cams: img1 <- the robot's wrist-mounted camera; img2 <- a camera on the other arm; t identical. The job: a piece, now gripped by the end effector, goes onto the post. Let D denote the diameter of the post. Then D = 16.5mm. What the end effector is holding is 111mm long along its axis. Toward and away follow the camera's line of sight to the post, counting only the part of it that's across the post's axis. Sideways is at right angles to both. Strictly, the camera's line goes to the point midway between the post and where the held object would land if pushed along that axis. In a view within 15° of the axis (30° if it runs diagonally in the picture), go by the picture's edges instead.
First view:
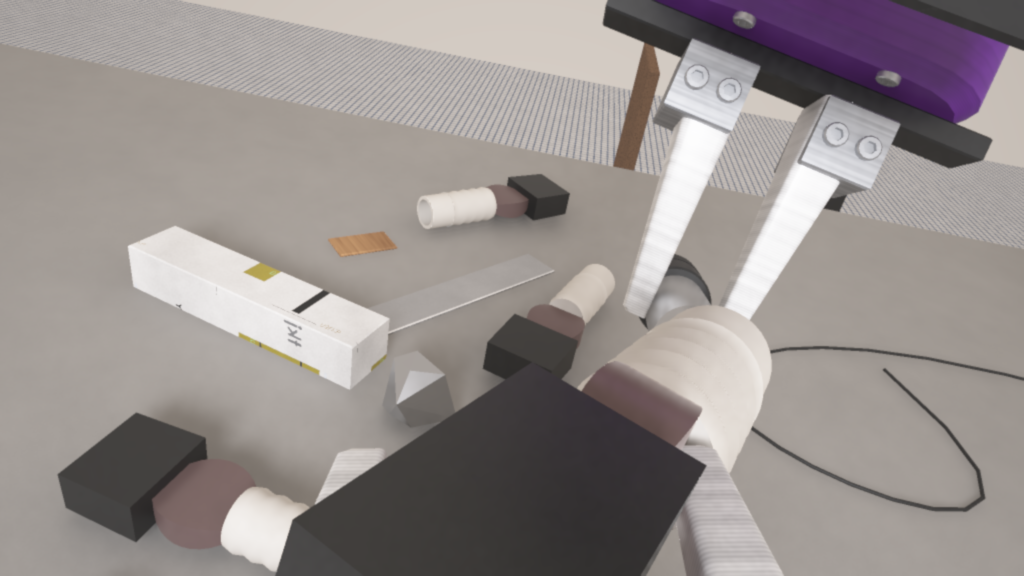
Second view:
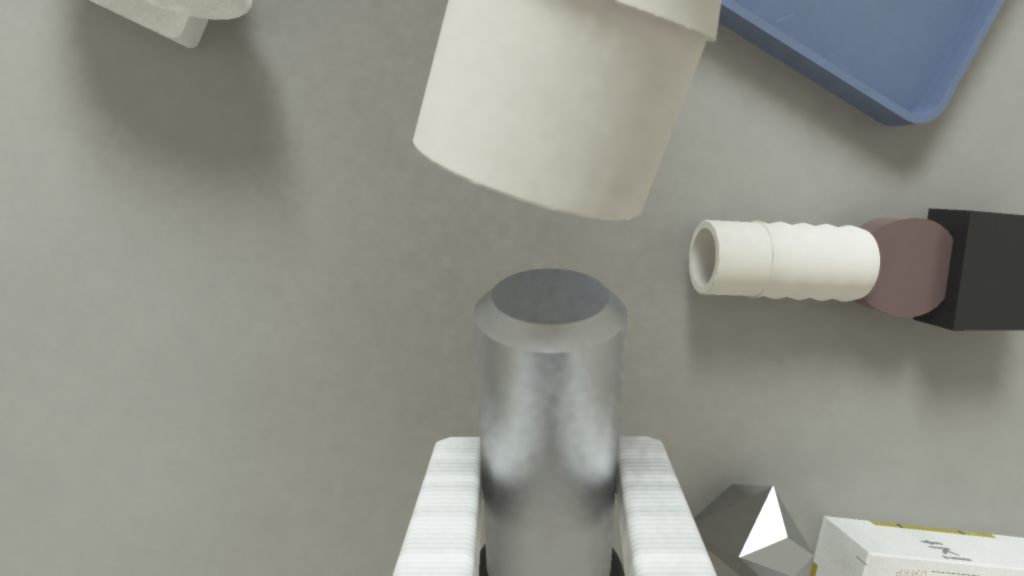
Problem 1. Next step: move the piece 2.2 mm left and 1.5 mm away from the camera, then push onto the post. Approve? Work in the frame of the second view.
Not yet. That move goes the wrong way. Tilt the piece's tail end 18° left and 8° toward the camera, pivoting on its leading end. Move the piece 2.2 mm right and 1.5 mm away from the camera. Then guide it straight on.
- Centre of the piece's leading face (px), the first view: (711, 360)
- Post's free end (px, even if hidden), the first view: (690, 344)
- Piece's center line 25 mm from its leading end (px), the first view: (680, 398)
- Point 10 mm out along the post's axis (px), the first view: (695, 357)
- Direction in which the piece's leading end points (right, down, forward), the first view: [0.46, -0.16, 0.87]
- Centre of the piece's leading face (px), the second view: (527, 175)
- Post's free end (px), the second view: (550, 294)
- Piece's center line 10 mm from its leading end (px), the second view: (561, 70)
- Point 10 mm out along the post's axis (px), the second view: (550, 206)
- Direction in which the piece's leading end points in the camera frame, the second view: [-0.29, 0.89, 0.34]
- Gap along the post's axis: 13.8 mm
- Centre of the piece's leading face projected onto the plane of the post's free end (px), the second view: (528, 301)
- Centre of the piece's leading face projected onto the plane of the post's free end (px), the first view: (702, 342)

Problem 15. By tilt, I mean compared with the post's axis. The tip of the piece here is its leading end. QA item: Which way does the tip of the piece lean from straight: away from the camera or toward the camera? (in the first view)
The tip leans 9° away from the camera.
